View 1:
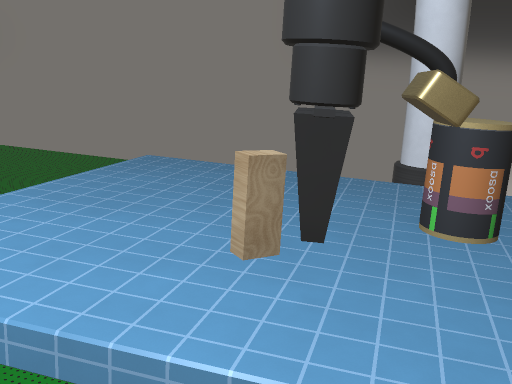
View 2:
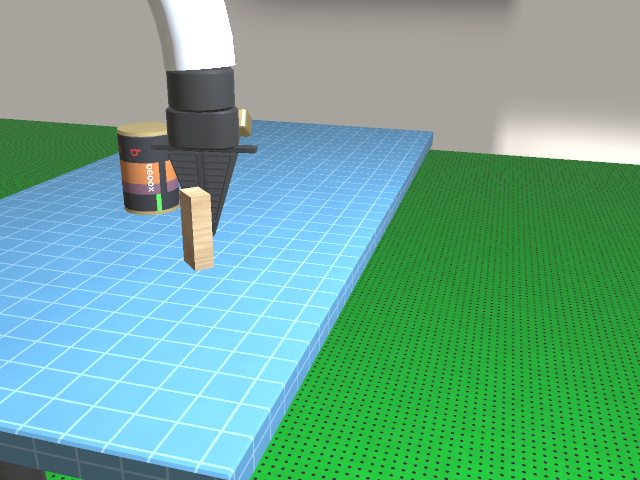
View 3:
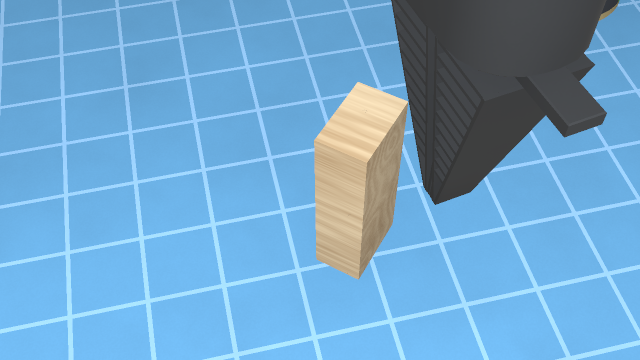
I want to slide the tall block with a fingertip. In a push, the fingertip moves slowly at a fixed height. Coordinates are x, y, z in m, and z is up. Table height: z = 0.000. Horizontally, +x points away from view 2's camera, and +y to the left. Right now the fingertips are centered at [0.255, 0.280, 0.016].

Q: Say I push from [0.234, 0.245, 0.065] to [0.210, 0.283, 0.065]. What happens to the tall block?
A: It starts to tip over.
